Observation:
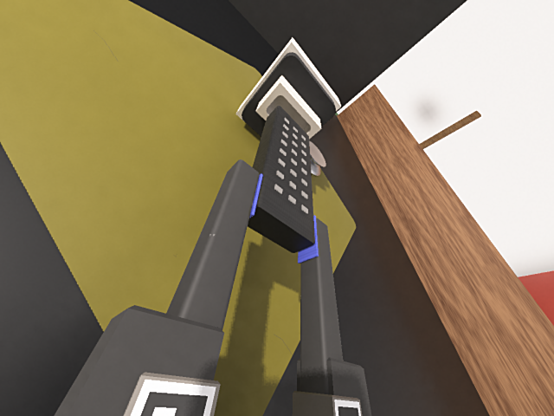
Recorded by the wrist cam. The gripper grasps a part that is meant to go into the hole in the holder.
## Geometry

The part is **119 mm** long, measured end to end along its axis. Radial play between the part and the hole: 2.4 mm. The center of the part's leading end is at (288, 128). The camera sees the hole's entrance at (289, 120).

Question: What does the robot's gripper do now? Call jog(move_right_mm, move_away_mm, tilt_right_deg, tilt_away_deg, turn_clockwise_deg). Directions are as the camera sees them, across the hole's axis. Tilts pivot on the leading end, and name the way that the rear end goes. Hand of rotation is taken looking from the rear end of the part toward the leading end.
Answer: jog(0.0, 0.0, 0, 0, 0)
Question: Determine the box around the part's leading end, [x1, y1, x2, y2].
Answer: [266, 105, 308, 147]
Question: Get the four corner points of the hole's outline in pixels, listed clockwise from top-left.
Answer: (280, 92), (313, 128), (296, 143), (264, 111)
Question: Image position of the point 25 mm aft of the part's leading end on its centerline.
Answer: (287, 141)
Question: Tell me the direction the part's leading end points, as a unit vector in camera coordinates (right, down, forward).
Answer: [0.08, -0.73, 0.68]
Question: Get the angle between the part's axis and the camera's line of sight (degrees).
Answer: 25
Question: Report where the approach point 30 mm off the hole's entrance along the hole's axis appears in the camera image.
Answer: (287, 134)
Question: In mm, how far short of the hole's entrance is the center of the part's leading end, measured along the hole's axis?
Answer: 17.5 mm
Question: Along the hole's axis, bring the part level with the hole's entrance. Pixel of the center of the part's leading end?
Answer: (289, 120)
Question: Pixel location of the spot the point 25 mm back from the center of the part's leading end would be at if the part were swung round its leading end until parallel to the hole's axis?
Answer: (287, 141)
